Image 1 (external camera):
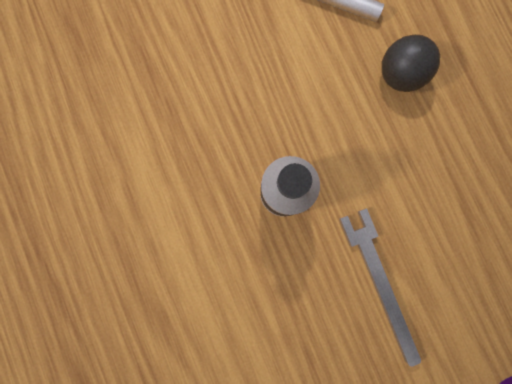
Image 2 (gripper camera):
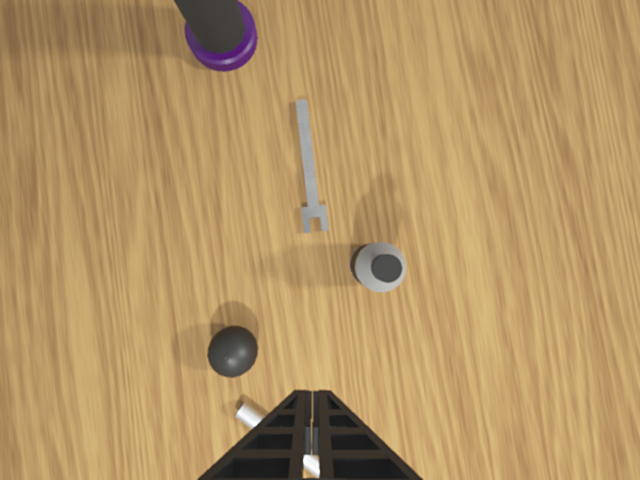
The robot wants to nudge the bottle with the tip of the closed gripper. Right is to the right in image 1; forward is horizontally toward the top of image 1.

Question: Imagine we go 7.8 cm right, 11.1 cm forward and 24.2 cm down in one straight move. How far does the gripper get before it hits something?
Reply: All the way
